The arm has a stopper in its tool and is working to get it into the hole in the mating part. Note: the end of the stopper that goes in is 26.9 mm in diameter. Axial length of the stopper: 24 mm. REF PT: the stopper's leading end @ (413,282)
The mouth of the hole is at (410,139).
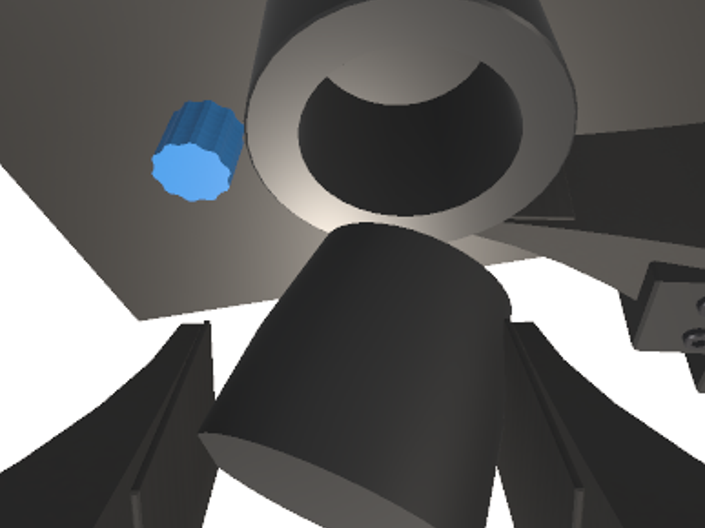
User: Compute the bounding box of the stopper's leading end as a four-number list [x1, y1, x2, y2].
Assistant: [322, 222, 511, 335]

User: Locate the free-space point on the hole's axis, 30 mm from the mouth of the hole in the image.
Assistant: (430,360)

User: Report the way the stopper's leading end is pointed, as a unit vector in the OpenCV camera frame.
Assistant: [0.37, -0.72, 0.59]

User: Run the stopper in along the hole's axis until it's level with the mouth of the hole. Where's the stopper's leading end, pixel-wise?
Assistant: (406,194)

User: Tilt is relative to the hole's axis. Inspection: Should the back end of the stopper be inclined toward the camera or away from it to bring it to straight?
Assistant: The back end should be inclined 9.1° toward the camera.

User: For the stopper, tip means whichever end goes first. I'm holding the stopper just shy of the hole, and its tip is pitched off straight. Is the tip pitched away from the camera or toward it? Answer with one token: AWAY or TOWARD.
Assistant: TOWARD

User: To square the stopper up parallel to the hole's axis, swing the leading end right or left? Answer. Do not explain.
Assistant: Left

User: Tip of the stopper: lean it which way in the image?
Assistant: Left

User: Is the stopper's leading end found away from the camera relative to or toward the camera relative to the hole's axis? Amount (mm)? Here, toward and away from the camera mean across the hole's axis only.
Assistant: Away, 9.4 mm

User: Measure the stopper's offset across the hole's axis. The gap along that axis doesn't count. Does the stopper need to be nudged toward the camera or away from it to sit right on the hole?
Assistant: Toward it

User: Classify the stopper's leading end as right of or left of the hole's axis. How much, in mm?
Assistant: Left, 1.1 mm

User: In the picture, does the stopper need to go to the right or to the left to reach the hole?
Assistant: It needs to go to the right.
